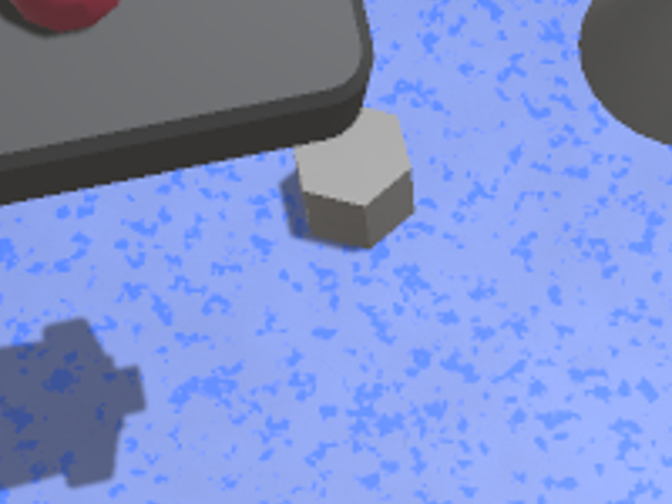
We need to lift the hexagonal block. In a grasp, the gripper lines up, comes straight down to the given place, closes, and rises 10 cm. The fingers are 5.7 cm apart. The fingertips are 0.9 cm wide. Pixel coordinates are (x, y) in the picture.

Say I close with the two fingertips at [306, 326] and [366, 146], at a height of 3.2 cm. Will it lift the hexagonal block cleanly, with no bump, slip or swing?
No
